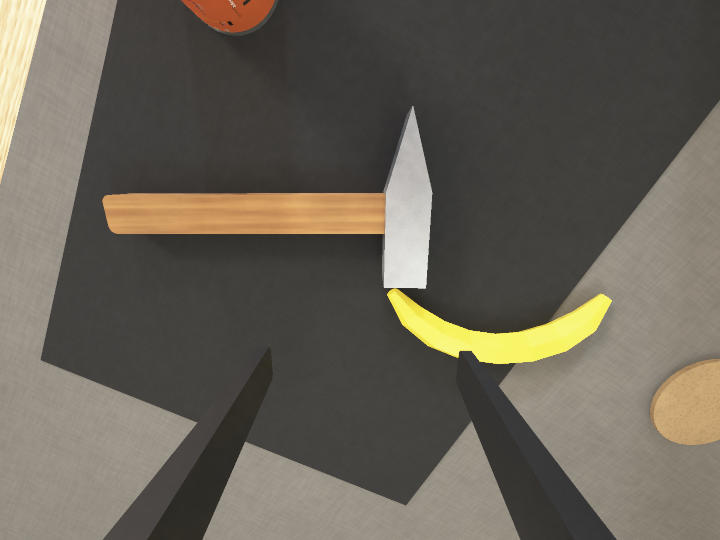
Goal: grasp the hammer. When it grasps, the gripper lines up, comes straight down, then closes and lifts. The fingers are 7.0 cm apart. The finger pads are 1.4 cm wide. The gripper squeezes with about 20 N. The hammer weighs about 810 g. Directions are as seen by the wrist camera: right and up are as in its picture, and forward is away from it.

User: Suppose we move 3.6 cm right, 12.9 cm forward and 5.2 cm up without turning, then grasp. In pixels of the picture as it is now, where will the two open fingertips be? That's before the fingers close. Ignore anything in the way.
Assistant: (362, 249) and (449, 250)

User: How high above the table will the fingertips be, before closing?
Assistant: 0.5 cm

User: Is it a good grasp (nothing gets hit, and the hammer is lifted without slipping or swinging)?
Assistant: Yes.
